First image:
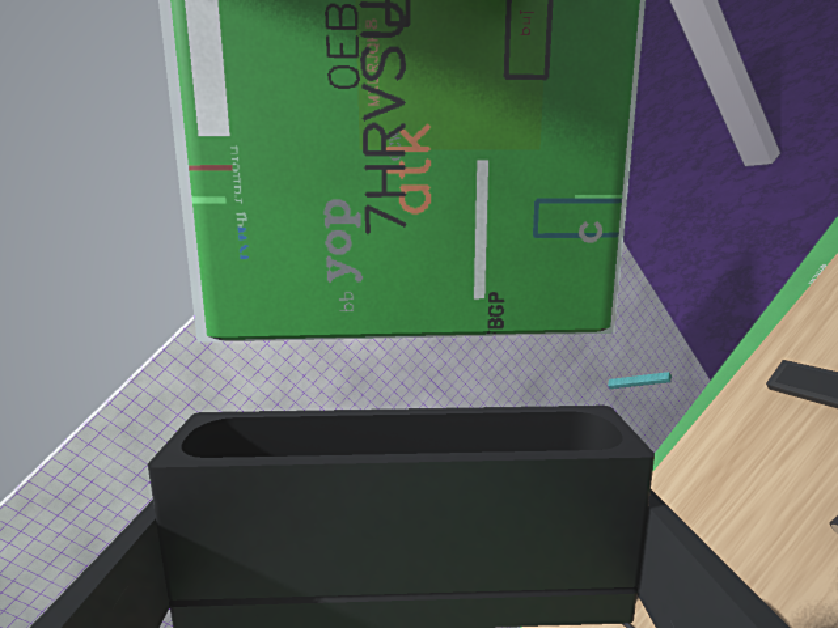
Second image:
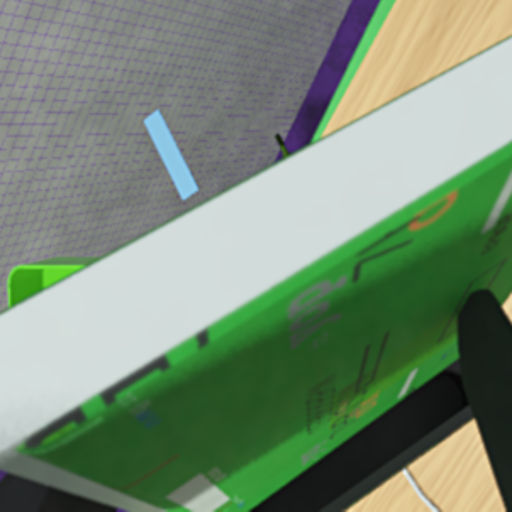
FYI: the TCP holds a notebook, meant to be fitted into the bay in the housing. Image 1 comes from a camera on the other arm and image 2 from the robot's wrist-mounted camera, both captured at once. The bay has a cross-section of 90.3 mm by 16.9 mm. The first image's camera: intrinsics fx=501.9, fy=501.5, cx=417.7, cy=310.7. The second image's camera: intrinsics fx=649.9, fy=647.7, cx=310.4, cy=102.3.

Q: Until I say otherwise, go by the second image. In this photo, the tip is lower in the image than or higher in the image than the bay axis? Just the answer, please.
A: Higher
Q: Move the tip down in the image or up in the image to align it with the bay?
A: Down
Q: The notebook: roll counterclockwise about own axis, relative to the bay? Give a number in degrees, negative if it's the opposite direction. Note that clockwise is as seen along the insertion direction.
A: 2
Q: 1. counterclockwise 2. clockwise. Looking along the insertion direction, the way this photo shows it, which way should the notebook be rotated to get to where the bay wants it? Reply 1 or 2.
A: 2
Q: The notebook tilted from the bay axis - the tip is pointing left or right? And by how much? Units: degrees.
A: 0°
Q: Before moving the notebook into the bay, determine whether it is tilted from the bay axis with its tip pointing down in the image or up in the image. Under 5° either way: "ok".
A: ok
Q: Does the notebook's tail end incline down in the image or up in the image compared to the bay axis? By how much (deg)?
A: Up, 1°
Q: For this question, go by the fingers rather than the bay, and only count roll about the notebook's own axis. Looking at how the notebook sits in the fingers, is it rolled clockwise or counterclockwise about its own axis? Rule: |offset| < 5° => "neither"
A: Counterclockwise
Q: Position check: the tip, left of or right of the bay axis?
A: Left
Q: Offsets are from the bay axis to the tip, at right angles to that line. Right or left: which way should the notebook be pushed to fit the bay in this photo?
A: It should be pushed to the right.
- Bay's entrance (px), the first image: (404, 432)
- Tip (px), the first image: (412, 330)
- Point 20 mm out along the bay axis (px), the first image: (403, 341)
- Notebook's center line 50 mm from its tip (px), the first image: (410, 76)
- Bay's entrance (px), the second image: (347, 449)
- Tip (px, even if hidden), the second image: (343, 410)
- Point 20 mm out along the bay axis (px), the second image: (351, 439)
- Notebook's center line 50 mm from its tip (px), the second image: (353, 360)
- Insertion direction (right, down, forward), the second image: [-0.01, 0.57, 0.82]
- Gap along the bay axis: 20.3 mm
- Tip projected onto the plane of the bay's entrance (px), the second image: (340, 423)
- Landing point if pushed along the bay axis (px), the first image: (412, 417)
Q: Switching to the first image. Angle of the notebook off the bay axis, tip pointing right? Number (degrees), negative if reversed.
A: 0
